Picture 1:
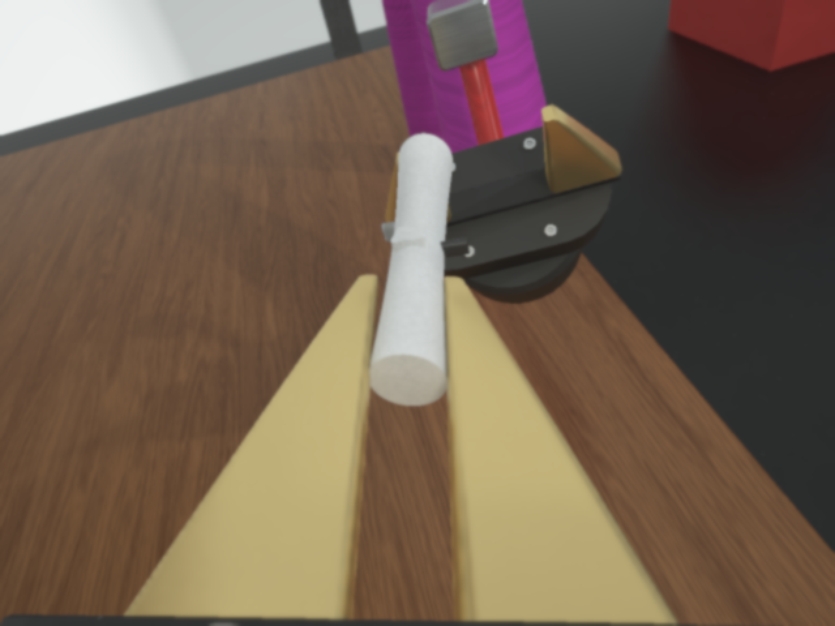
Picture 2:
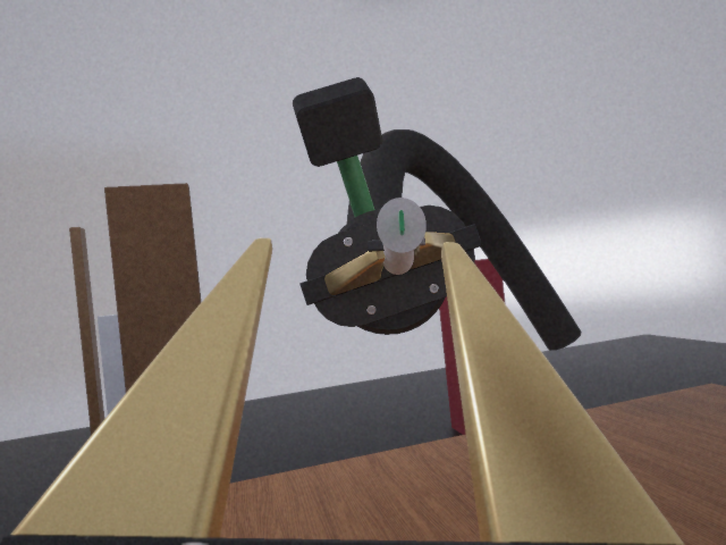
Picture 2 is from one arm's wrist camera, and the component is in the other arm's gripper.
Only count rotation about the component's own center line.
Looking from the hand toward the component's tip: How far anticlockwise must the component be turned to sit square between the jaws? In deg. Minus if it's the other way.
-15.0
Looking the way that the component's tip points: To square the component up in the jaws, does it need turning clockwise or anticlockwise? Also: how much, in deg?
15.0° clockwise
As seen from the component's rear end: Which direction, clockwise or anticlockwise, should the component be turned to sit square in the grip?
Clockwise
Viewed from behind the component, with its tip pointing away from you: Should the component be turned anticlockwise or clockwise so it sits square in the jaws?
Clockwise
